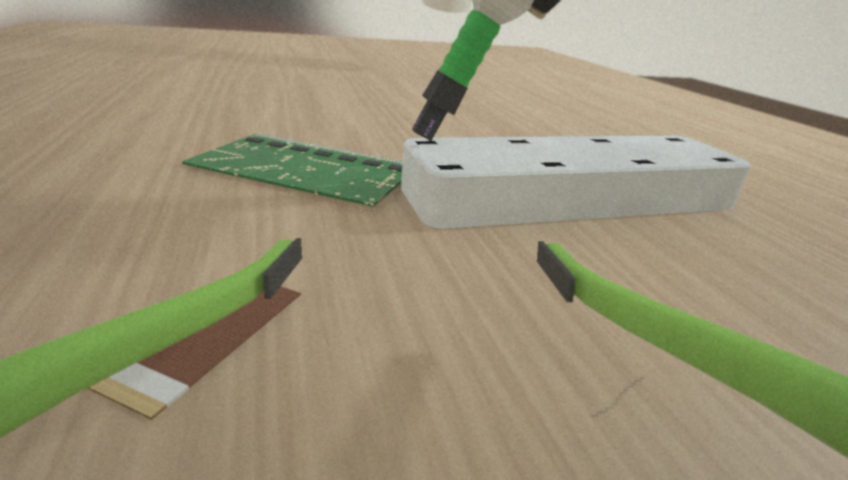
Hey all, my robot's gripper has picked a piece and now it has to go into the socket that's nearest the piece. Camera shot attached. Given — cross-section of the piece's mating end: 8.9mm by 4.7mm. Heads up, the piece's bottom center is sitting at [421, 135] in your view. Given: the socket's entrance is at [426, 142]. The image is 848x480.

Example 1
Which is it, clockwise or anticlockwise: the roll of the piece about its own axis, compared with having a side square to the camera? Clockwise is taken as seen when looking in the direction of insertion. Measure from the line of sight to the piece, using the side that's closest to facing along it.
Anticlockwise

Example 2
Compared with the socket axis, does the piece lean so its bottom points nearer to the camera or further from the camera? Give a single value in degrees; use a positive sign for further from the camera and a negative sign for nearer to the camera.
-7

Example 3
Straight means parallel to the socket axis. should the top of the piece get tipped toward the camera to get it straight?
yes

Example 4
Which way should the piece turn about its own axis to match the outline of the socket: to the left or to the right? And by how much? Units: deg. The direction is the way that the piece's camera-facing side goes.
1° right

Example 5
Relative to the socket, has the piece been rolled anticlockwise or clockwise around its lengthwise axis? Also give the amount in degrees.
1° clockwise

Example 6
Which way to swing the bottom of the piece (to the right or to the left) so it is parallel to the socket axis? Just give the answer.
Right

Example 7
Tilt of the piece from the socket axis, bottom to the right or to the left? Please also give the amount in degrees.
25° left

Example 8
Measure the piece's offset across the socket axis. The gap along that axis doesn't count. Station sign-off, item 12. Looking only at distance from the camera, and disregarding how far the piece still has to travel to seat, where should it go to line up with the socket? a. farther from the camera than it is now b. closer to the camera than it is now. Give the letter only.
a

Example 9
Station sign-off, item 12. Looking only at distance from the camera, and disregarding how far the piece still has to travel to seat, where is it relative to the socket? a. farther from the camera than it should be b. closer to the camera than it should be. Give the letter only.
b
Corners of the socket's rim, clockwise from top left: [414, 140], [434, 140], [438, 144], [417, 144]
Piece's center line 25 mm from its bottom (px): [450, 82]
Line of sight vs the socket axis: 73°
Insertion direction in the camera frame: [-0.08, 0.88, 0.47]
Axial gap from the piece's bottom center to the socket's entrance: 5.0 mm
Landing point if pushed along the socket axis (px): [420, 146]
